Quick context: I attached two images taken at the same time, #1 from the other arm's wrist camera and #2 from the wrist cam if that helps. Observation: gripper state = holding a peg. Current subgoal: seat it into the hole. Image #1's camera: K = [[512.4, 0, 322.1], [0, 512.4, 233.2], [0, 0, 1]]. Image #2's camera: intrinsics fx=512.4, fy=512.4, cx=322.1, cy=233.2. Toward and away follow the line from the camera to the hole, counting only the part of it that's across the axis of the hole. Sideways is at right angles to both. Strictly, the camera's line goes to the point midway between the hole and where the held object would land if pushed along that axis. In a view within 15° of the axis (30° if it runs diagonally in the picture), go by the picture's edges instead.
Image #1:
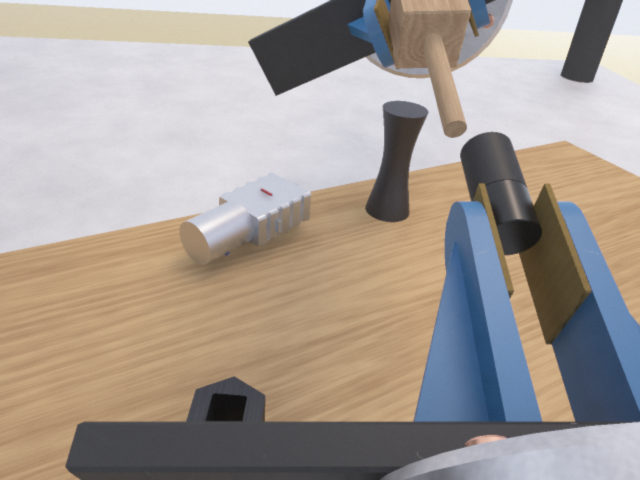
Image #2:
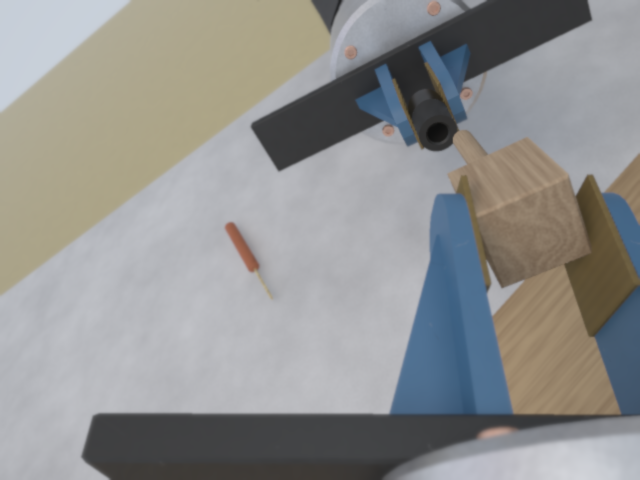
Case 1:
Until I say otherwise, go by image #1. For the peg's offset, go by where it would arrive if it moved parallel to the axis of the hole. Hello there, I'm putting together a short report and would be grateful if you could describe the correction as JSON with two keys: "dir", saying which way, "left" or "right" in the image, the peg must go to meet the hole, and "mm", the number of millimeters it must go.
{"dir": "right", "mm": 5.0}

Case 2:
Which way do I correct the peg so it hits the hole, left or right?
right

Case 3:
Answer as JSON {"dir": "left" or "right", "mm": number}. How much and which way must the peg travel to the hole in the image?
{"dir": "right", "mm": 5.0}

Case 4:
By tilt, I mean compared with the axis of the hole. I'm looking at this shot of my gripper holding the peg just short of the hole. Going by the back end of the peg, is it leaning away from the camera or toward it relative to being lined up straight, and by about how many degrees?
Toward the camera, 4°
